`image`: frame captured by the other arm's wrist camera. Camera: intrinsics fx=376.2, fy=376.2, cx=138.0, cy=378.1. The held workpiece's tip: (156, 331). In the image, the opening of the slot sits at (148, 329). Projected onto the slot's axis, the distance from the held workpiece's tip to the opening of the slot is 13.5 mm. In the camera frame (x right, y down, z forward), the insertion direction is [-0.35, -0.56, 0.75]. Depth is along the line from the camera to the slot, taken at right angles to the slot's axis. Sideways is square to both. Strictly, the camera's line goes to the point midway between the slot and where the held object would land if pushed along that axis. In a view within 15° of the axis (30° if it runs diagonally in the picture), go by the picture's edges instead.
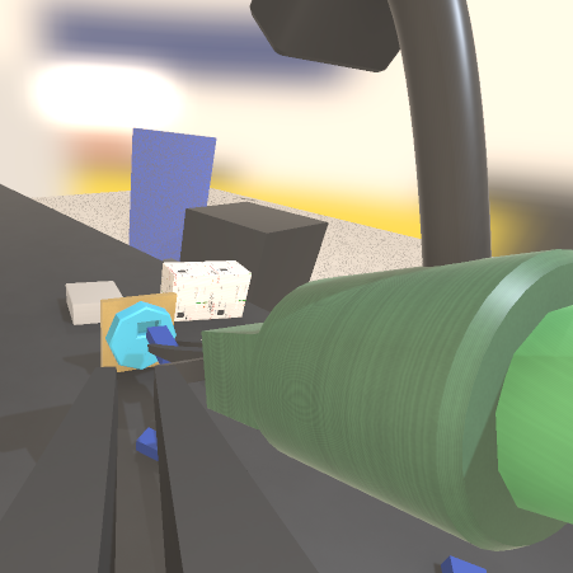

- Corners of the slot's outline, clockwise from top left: (138, 324), (159, 321), (158, 334), (138, 337)
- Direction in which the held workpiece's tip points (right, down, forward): [-0.29, -0.67, 0.69]
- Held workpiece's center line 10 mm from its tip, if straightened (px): (160, 337)
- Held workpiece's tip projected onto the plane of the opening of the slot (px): (149, 323)

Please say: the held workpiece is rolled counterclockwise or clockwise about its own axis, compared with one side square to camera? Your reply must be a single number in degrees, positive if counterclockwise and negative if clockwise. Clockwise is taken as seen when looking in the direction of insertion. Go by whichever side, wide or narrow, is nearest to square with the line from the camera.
-30.2

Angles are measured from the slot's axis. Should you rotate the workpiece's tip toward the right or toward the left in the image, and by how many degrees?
Toward the left, 6.8°

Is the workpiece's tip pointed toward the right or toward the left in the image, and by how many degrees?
Toward the right, 6.8°

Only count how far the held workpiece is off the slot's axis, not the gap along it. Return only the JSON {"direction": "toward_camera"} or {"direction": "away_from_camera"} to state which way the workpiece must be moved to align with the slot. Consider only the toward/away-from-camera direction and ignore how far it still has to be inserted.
{"direction": "away_from_camera"}

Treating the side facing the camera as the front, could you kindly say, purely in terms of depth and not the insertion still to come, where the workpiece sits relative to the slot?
In front of it
